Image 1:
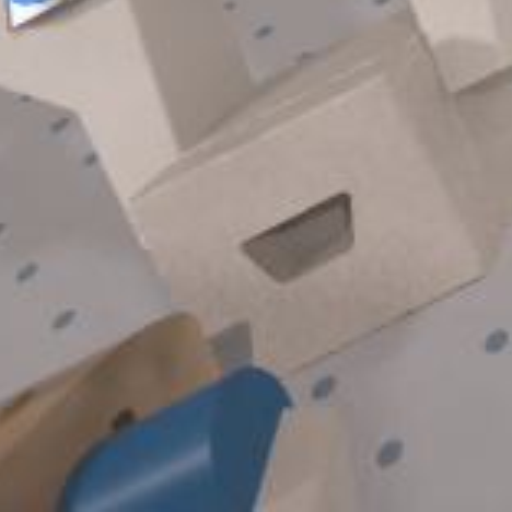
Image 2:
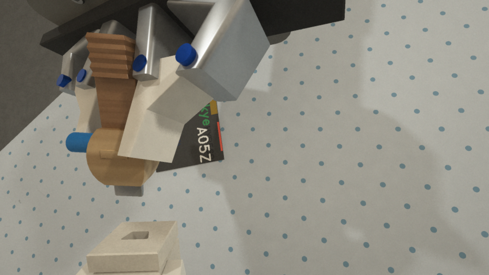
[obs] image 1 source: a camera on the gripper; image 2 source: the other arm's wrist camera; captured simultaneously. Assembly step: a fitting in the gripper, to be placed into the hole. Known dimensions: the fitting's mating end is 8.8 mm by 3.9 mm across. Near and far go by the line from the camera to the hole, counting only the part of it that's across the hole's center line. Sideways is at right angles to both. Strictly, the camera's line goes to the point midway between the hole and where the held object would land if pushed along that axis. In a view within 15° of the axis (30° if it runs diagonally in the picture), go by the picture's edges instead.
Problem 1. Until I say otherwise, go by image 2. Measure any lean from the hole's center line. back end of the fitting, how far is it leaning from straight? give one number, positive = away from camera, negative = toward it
-8.8°
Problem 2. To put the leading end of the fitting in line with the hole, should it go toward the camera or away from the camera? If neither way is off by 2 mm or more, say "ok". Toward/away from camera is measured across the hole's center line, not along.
ok
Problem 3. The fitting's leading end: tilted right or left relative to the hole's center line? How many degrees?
left, 0.7°
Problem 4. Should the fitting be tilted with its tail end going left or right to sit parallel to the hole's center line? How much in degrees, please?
left, 0.7°
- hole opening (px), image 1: [305, 242]
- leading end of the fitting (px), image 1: [203, 375]
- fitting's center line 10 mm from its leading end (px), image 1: [89, 479]
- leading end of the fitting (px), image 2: [132, 192]
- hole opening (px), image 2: [137, 235]
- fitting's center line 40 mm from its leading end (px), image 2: [117, 64]
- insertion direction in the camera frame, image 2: [0.03, 0.99, 0.15]
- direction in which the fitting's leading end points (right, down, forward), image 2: [-0.07, 0.96, 0.27]
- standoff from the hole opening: 15 mm
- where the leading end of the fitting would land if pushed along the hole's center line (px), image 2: [137, 235]
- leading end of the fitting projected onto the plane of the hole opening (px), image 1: [304, 242]
